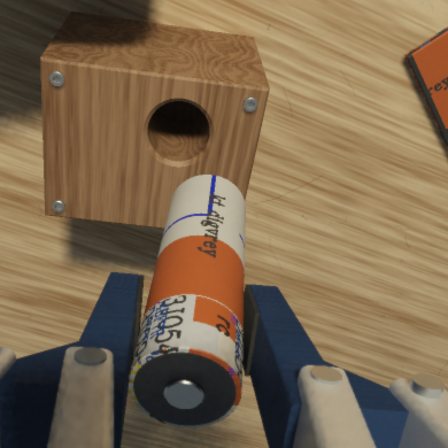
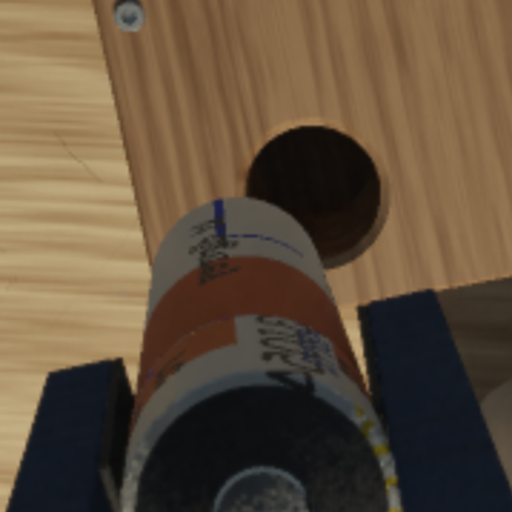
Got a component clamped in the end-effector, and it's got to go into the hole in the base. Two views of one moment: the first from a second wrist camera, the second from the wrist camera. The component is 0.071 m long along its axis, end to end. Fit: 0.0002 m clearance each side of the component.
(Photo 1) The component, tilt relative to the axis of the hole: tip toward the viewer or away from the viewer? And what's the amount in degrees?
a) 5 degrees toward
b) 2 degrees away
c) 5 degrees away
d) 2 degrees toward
b

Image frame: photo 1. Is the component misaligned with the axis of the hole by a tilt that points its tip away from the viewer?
Yes

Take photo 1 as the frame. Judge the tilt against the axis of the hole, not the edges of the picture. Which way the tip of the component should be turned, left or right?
It should be turned to the left.

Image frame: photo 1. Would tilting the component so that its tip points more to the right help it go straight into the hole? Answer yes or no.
no

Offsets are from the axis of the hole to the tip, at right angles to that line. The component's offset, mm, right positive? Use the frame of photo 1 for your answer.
8.8 mm

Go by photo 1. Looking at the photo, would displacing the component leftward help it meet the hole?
Yes

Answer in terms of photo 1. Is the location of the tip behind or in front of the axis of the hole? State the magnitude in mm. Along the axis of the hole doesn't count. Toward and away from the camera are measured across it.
Behind, 1.5 mm

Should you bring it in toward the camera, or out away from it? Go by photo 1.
In toward the camera

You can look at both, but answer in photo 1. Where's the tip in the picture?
(207, 209)

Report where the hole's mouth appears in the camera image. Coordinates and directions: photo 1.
(178, 133)

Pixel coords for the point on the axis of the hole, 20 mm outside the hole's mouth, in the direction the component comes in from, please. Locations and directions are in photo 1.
(177, 159)

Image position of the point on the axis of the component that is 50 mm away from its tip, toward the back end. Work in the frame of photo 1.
(193, 322)

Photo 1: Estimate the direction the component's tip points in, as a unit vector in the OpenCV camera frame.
[0.09, -0.61, 0.78]

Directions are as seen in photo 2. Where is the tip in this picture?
(236, 281)

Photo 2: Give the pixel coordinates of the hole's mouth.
(312, 194)

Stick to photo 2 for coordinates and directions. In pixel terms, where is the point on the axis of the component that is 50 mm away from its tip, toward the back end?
(251, 419)

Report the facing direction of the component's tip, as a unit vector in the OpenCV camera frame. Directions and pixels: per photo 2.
[-0.04, -0.05, 1.00]

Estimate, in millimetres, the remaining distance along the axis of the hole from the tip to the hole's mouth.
48.8 mm

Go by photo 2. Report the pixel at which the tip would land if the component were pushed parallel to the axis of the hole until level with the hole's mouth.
(256, 204)

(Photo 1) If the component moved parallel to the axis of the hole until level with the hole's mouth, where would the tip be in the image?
(204, 137)
